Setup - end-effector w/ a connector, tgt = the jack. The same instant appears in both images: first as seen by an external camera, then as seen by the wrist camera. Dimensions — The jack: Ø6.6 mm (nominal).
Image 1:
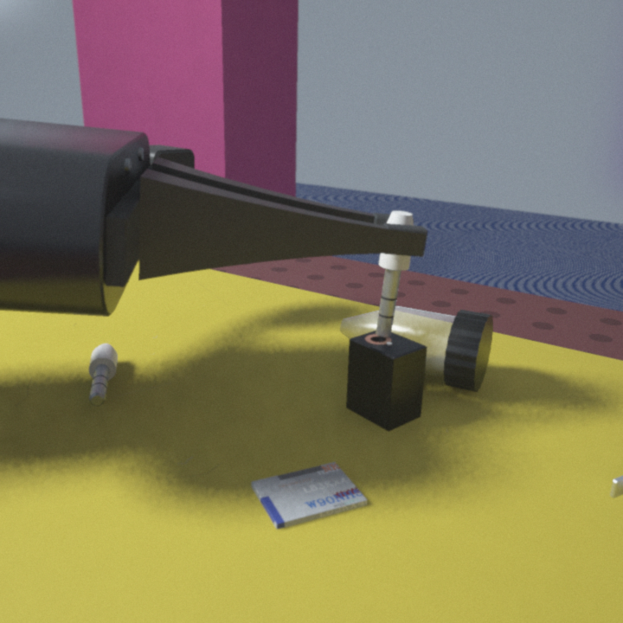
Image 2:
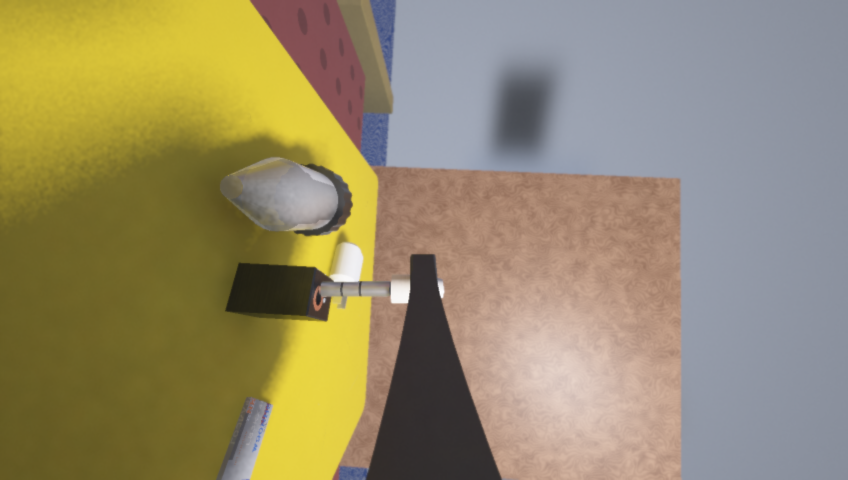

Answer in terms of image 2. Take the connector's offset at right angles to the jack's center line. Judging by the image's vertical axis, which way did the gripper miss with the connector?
Up
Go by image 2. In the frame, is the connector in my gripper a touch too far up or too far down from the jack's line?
up
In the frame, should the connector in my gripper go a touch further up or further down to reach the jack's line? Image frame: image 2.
down
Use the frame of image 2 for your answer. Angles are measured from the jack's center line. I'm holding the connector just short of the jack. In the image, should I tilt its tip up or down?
Up
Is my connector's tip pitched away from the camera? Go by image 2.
No.
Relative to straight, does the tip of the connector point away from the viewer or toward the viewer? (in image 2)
toward
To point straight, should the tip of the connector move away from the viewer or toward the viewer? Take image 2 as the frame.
away
